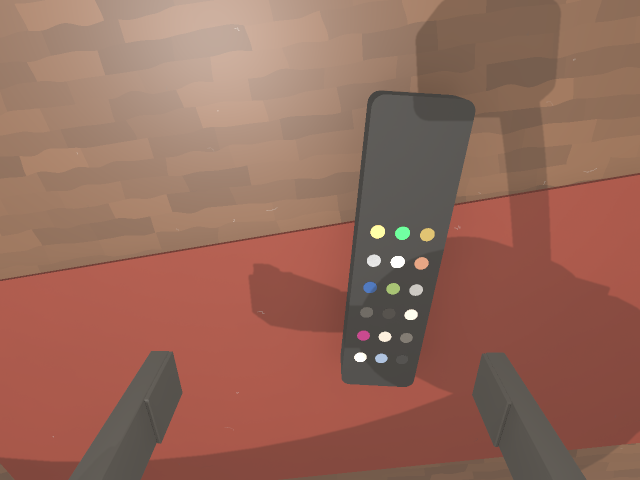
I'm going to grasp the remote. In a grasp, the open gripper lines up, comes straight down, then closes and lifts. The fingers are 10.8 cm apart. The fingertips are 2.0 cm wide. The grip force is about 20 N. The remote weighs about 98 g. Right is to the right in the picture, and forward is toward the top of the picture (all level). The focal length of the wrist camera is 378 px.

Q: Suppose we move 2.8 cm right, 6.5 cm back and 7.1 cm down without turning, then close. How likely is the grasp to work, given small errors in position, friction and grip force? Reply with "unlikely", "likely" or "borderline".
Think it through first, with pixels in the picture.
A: Open fingertips: (282, 362) and (461, 363)
Their height above the table: 1.0 cm
Way in: clear.
The fingers overlap it by 0.7 cm from their tips.
Width at the pads: 4.4 cm
Once gripped, the pads press on it head-on.
Weight: about 98 g
Center of mass: (393, 260), 7.0 cm horizontally from the middle of where it's gripped
The pads can hold that.
Answer: likely
